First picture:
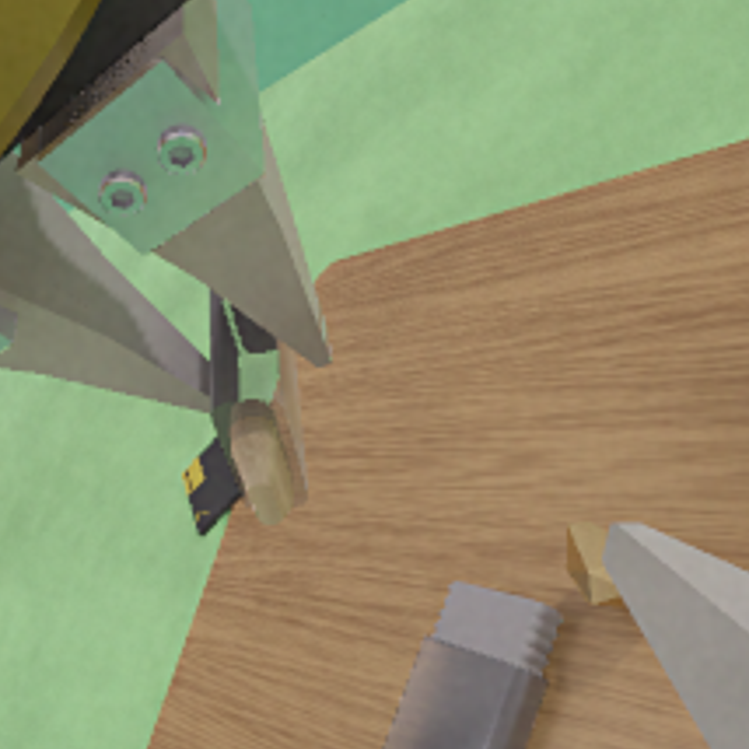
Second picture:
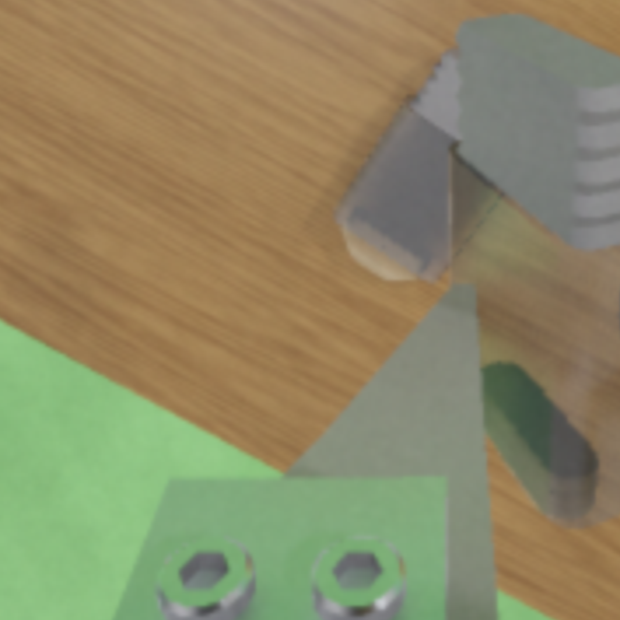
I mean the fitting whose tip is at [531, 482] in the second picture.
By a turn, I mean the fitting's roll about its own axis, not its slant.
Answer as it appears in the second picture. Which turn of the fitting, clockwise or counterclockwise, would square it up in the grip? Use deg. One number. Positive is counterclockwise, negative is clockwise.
-25

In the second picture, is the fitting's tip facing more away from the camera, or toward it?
away
